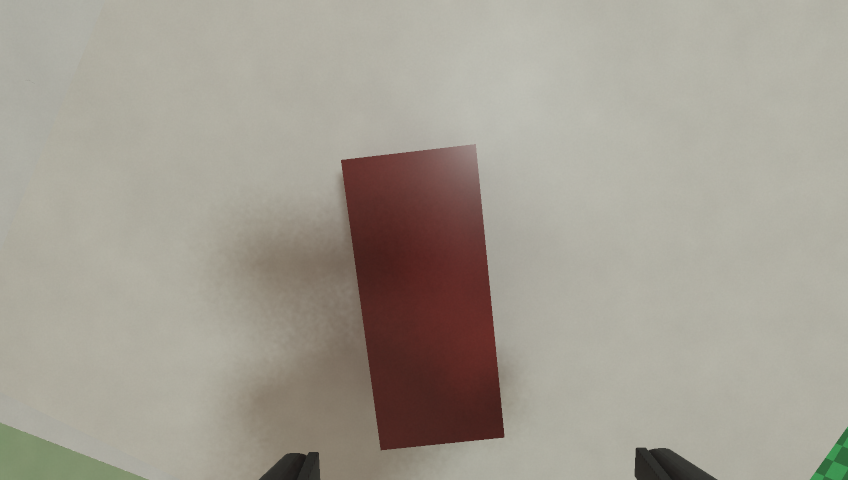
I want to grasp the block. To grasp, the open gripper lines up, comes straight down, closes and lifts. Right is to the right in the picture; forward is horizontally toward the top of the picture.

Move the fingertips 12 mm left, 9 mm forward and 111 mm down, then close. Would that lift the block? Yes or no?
Yes

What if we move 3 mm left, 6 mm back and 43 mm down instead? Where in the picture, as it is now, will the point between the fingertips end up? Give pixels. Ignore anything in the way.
[451, 398]

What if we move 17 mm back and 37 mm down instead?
[463, 441]

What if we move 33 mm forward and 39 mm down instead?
[464, 282]
